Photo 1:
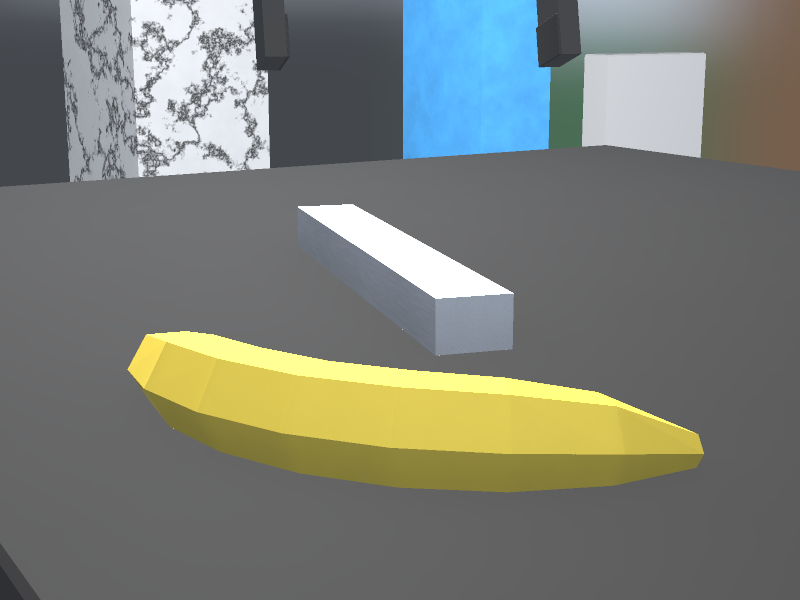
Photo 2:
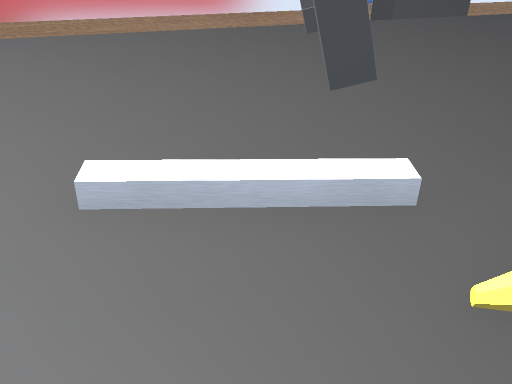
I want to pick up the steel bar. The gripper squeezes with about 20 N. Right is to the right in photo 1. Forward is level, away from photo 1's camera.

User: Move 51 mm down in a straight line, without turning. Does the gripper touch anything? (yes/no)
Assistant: no
